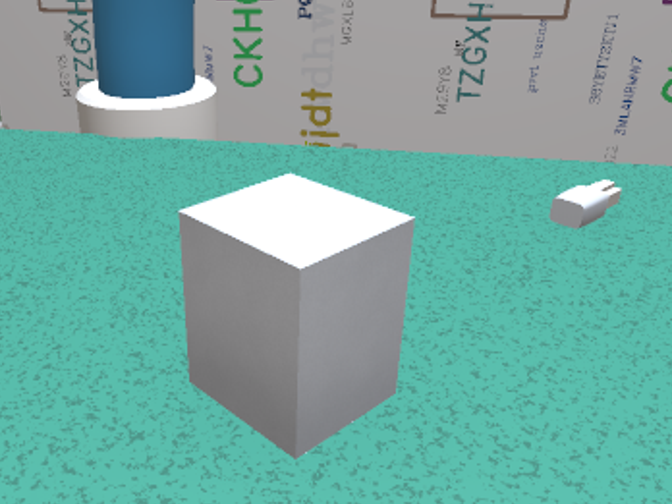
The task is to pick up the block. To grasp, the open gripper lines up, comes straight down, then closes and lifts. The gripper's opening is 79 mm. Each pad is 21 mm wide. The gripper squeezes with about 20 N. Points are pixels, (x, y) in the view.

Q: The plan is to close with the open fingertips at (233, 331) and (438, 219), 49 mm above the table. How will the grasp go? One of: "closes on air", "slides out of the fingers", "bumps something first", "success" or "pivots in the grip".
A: success
